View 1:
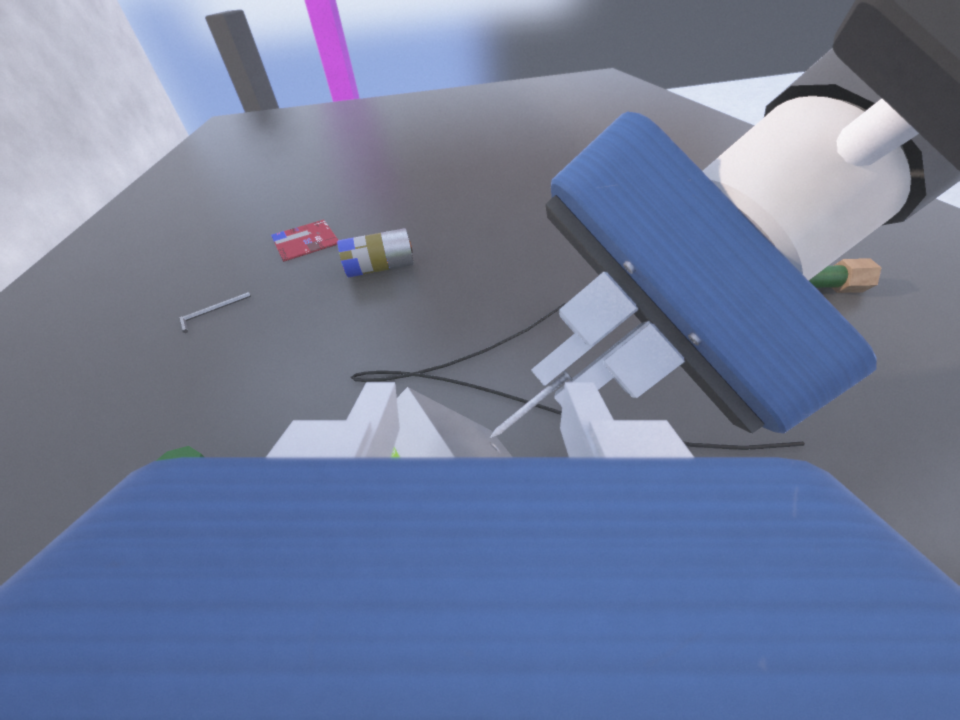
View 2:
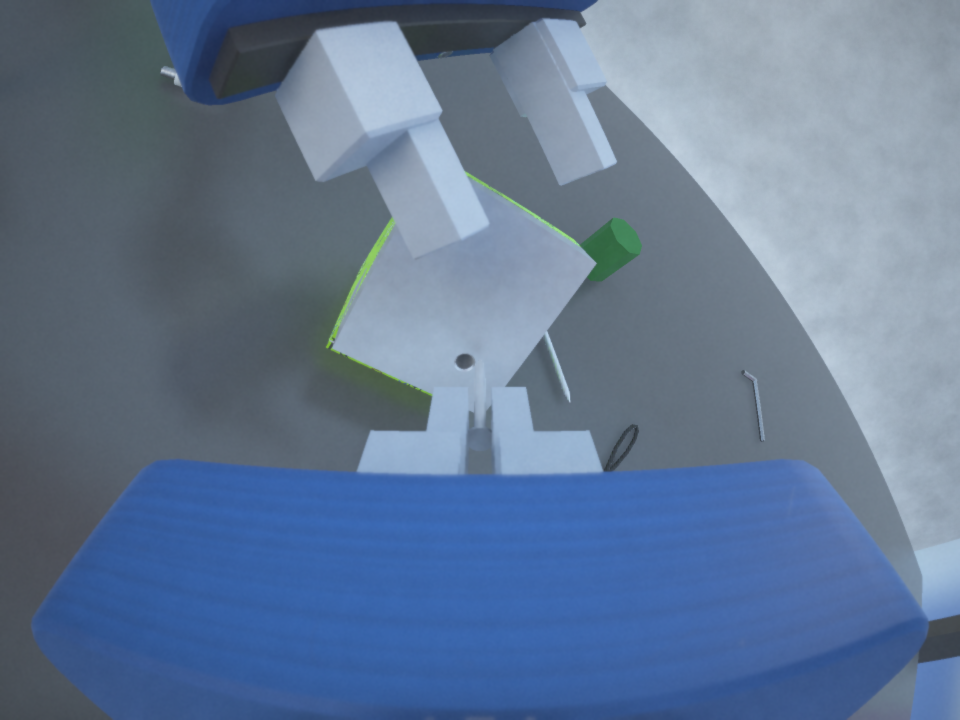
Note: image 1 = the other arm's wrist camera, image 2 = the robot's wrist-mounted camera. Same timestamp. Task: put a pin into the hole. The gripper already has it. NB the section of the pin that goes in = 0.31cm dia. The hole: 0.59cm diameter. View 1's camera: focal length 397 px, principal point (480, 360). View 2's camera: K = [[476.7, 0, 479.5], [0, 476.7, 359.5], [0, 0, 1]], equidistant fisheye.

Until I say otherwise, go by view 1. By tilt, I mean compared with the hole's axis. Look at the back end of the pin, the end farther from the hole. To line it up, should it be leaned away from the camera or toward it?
Away
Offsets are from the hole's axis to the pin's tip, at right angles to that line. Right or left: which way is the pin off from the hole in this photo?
It's off to the left.
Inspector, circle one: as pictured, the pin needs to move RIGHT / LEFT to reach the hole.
Right
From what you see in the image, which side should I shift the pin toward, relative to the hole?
The right
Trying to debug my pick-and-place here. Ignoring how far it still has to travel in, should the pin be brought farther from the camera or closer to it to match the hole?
Farther
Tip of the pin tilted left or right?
Left
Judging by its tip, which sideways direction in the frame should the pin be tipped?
Right
